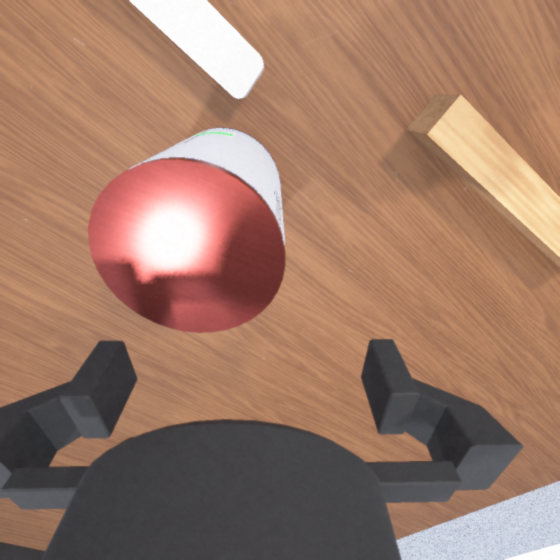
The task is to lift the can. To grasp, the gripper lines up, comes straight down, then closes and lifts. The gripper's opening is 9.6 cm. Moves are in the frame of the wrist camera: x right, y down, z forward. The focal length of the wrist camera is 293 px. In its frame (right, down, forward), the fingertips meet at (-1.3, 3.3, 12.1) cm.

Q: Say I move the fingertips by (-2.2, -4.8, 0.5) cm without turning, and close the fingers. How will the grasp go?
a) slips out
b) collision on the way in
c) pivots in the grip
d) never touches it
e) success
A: e

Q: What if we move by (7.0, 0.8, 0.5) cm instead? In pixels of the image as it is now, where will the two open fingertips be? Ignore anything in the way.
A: (301, 376) and (522, 375)

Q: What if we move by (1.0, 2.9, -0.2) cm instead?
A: (155, 434) and (391, 431)

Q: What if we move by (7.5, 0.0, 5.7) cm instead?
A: (304, 334) and (460, 334)
